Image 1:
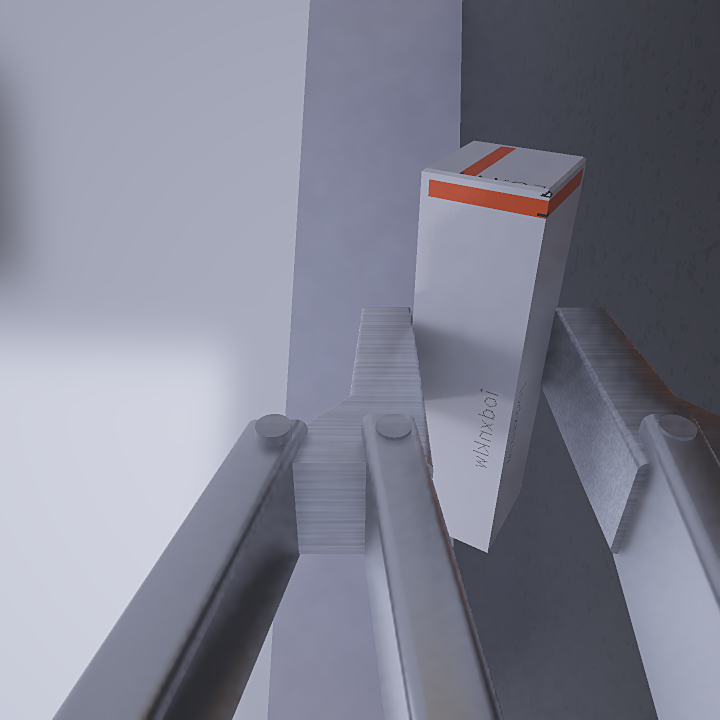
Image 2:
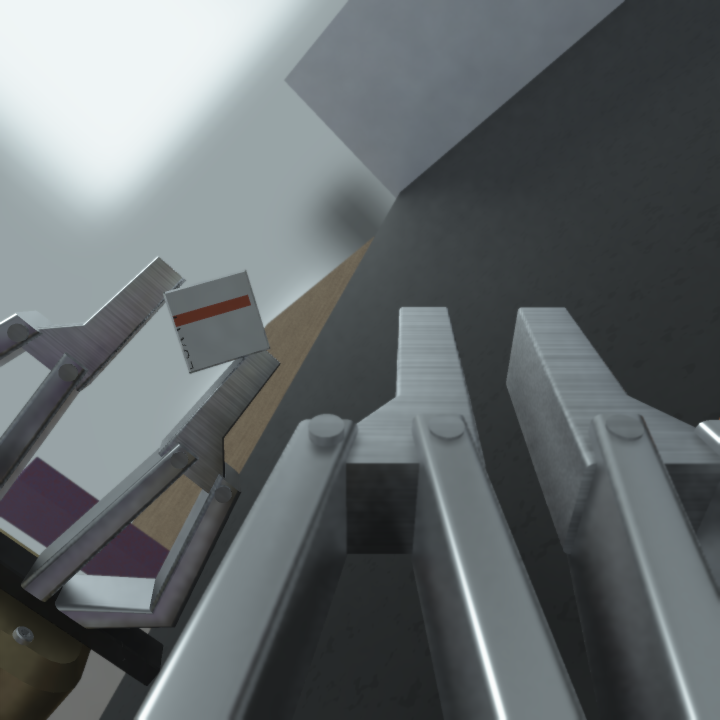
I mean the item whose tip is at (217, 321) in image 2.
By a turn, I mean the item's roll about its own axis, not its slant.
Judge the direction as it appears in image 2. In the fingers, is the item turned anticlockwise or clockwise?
clockwise
